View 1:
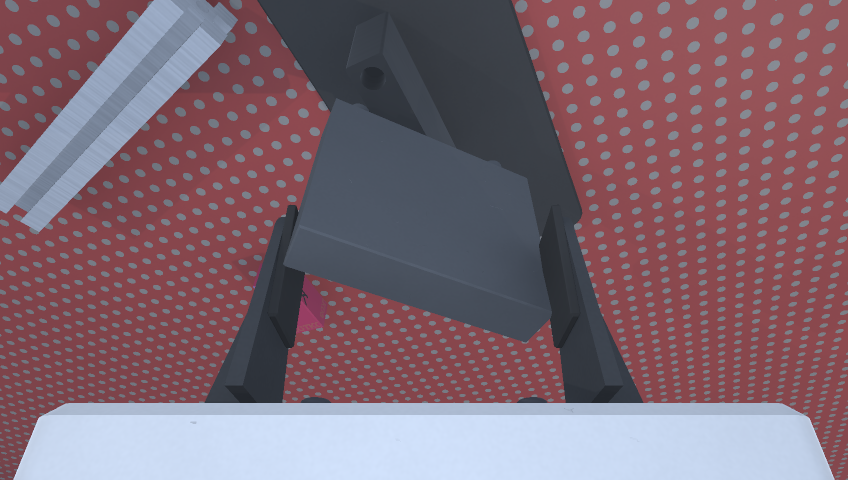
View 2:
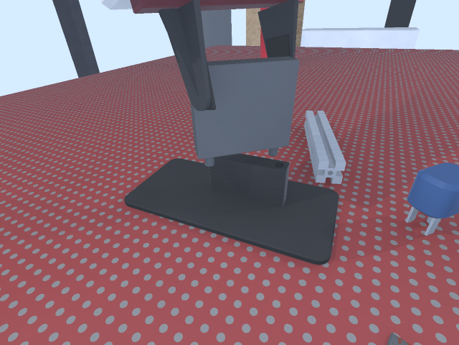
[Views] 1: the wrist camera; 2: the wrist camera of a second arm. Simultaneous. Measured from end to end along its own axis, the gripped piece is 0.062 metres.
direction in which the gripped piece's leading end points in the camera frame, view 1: [0.02, -0.67, 0.74]
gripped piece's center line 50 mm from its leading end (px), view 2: (243, 83)

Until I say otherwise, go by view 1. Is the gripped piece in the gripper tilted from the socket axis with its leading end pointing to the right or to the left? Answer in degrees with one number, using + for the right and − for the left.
1
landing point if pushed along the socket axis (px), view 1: (427, 136)
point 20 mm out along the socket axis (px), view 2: (247, 132)
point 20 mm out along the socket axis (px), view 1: (405, 178)
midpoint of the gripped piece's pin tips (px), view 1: (427, 140)

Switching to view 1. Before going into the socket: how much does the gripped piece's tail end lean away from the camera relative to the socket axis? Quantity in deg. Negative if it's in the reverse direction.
-1
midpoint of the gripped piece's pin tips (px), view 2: (242, 159)
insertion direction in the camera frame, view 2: [0.04, 0.84, 0.53]
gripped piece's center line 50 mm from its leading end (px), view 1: (425, 254)

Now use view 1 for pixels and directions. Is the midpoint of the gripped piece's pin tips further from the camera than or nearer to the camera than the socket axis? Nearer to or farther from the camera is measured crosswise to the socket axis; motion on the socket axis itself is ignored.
nearer

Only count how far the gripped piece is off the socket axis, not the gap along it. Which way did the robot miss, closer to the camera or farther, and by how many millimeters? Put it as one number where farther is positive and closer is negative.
-1.5 mm
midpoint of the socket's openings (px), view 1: (407, 139)
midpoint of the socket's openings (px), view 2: (247, 159)
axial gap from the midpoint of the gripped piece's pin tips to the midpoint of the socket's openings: 2.6 mm

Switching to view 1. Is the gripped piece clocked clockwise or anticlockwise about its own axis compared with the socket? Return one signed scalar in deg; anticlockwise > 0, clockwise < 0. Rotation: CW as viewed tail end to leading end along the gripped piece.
40

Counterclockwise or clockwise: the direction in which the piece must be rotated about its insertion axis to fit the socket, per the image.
clockwise

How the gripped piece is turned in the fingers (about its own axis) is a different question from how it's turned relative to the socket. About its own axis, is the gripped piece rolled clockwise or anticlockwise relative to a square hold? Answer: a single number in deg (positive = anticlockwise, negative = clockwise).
-25
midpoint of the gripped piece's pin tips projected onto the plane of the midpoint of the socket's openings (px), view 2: (242, 162)

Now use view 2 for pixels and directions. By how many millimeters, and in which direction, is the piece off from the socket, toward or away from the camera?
5.3 mm toward the camera

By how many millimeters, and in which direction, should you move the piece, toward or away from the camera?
5.3 mm away from the camera
